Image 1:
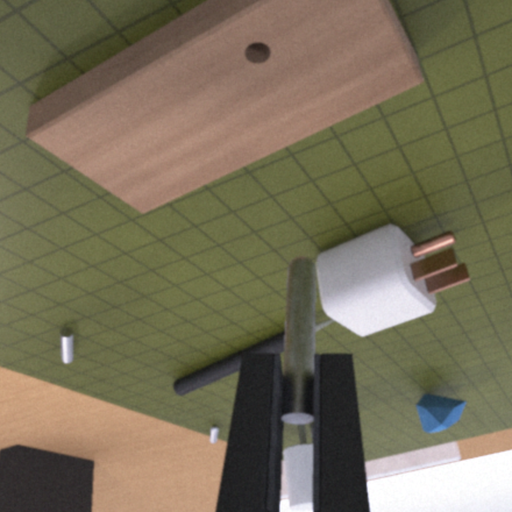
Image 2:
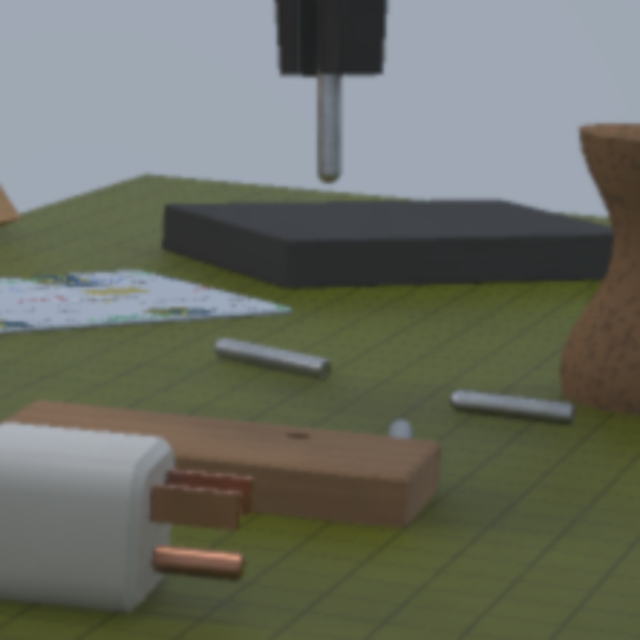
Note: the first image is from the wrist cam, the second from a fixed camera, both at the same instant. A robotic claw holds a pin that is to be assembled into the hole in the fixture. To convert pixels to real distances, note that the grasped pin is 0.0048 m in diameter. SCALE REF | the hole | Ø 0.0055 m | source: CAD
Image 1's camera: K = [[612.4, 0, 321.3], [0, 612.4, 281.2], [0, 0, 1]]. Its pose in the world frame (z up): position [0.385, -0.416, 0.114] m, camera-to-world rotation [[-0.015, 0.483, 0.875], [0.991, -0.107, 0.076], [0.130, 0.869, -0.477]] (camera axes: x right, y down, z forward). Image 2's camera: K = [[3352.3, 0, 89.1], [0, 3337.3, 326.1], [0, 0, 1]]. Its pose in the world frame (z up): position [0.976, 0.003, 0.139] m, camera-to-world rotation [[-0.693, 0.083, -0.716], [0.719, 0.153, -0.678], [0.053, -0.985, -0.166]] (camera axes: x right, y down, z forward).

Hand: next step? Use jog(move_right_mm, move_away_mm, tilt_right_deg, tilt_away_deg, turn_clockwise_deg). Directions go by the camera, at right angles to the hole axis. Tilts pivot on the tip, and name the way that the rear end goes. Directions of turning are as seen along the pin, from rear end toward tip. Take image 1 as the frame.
jog(-3.4, 0.2, 8, 4, 0)
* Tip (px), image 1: [302, 258]
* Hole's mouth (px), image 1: [257, 53]
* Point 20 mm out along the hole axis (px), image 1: [266, 124]
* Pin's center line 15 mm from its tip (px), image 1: [299, 338]
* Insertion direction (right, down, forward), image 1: [-0.13, -0.87, 0.48]
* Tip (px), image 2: [329, 183]
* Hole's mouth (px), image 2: [298, 435]
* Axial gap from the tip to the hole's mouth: 51 mm
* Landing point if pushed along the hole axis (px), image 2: [312, 438]
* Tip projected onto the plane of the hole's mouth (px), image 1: [274, 50]
